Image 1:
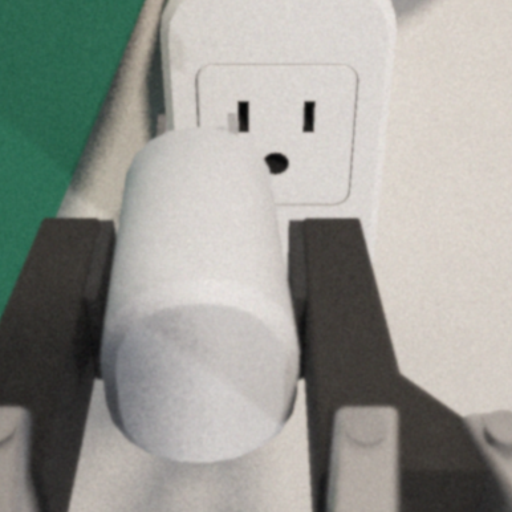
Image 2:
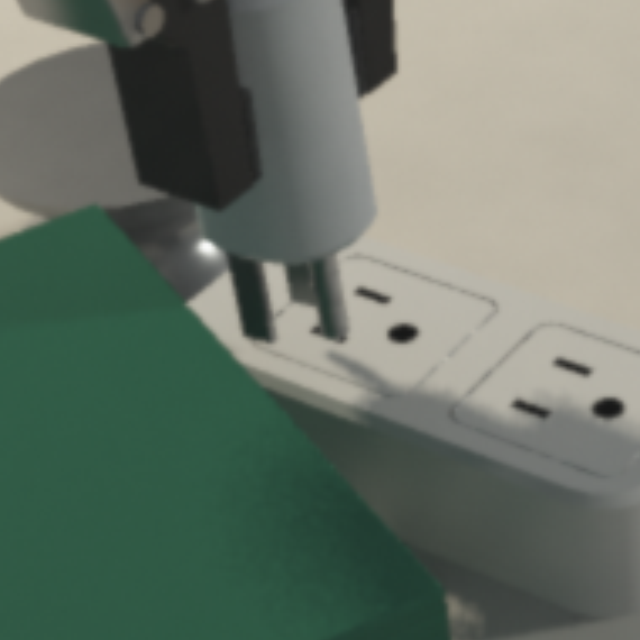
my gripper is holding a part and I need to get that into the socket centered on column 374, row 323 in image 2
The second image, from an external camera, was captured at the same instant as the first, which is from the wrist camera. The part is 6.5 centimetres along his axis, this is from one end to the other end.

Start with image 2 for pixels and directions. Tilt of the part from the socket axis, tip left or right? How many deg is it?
right, 3°

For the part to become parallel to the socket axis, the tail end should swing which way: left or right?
right

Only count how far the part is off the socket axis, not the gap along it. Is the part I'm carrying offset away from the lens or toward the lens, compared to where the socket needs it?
It's offset toward the lens.

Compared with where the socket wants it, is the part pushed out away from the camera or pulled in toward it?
Pulled in

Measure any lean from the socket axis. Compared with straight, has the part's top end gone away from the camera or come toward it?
Away

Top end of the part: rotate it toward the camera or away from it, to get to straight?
Toward
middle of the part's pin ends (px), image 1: [198, 153]
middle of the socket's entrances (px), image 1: [275, 139]
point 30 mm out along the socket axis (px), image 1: [278, 234]
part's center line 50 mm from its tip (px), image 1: [200, 313]
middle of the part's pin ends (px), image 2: [308, 328]
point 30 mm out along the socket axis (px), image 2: [358, 178]
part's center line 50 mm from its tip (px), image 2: [257, 54]
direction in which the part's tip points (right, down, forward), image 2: [0.12, 0.89, 0.44]
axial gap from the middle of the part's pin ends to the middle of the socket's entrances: 8 mm
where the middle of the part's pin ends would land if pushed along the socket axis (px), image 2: [313, 366]
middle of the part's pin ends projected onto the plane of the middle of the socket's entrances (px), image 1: [200, 130]

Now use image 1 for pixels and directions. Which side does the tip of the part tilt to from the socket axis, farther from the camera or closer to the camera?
farther

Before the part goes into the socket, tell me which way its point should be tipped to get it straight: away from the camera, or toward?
Toward
